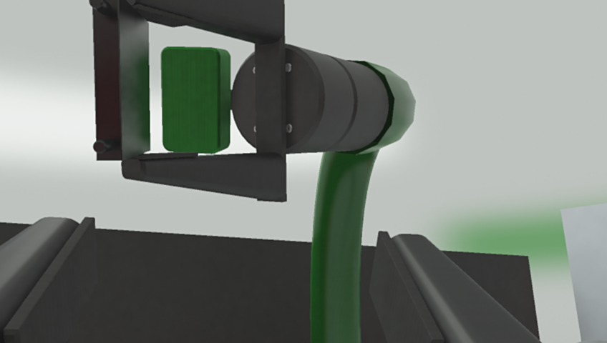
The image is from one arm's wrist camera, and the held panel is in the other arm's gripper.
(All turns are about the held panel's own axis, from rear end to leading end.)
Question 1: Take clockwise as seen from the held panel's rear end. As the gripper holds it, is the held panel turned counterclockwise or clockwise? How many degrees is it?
1.0° counterclockwise
